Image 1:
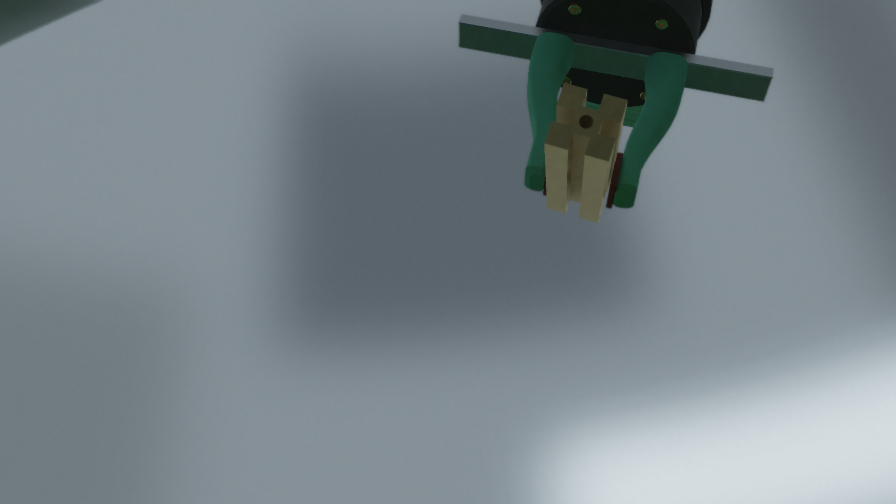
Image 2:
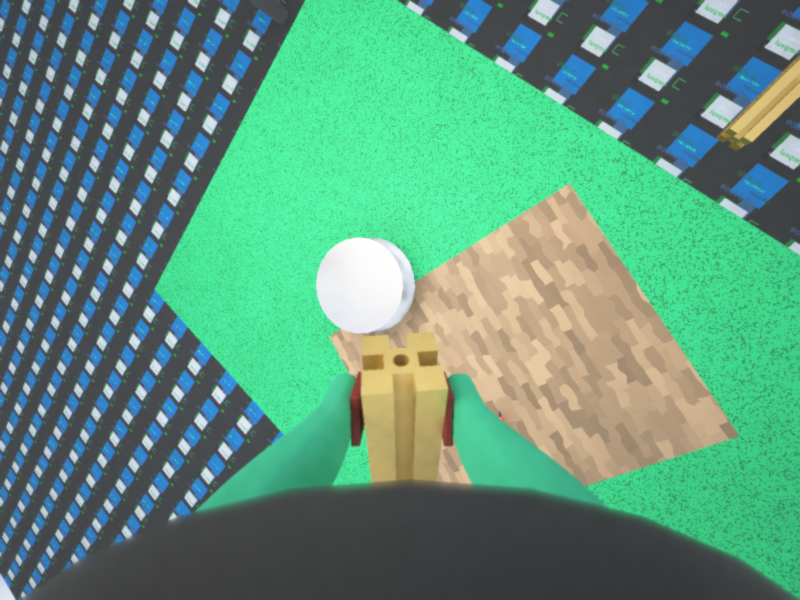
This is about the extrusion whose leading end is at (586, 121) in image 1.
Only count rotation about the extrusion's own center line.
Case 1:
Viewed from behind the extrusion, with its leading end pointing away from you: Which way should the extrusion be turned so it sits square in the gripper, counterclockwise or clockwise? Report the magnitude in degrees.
clockwise, 5 degrees
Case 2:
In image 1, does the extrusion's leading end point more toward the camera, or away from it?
toward
